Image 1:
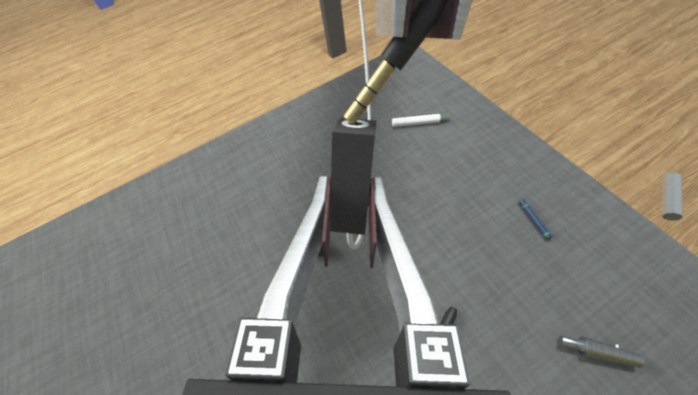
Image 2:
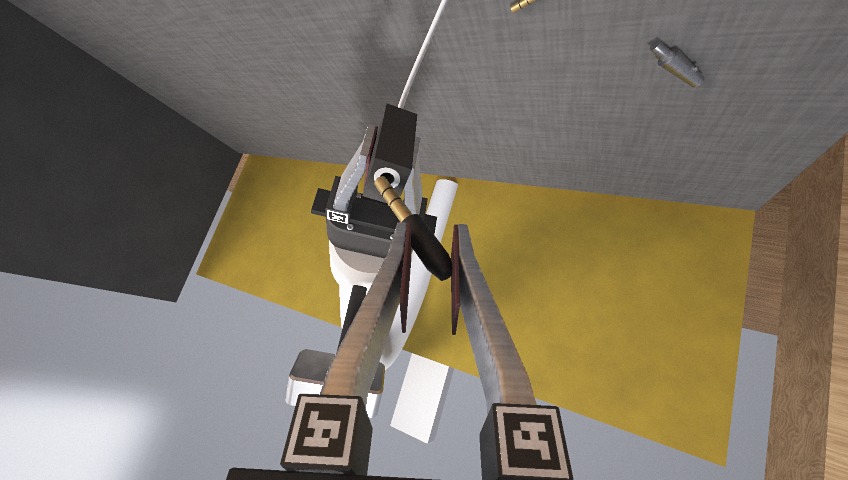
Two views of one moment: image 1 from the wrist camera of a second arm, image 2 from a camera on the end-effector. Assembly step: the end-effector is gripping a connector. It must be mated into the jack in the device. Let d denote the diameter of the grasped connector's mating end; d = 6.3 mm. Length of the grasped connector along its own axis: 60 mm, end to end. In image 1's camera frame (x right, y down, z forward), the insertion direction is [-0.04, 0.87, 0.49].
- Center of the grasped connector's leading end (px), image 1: [348, 120]
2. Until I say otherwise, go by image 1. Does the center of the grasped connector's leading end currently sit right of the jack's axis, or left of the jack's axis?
Left
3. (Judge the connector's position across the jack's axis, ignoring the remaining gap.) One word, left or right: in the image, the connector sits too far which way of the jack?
left
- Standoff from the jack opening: 1.4 mm
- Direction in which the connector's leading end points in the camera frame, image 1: [-0.58, 0.71, 0.39]
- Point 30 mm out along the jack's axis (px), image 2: [379, 222]
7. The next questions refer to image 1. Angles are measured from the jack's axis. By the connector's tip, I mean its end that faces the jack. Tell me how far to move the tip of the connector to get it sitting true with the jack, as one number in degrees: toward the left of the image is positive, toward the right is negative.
-33°
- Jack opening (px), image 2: [387, 178]
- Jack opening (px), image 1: [355, 123]
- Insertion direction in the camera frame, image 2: [0.05, -0.74, 0.67]
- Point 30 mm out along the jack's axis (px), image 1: [360, 51]
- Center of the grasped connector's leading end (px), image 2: [379, 180]
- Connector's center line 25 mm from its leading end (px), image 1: [383, 73]
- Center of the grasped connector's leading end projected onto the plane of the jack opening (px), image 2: [379, 178]
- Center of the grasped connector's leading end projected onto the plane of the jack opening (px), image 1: [348, 123]
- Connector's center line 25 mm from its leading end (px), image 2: [404, 215]
